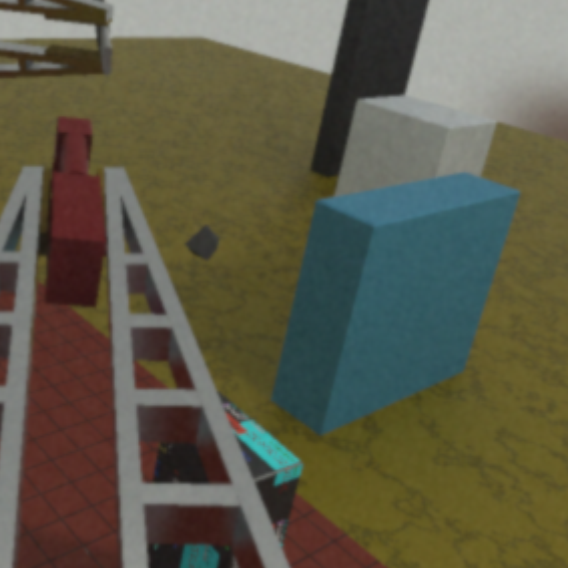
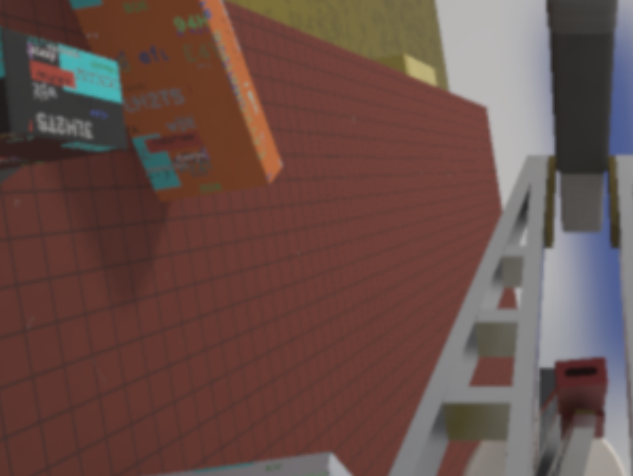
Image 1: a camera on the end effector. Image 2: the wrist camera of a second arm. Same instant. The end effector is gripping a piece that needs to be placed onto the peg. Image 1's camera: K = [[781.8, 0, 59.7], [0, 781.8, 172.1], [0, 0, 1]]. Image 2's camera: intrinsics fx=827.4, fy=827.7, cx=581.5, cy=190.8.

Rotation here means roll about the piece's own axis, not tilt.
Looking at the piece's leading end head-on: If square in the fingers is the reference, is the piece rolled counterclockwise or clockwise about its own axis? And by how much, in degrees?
Counterclockwise, 5 degrees
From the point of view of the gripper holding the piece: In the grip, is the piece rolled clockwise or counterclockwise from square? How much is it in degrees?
Clockwise, 5 degrees
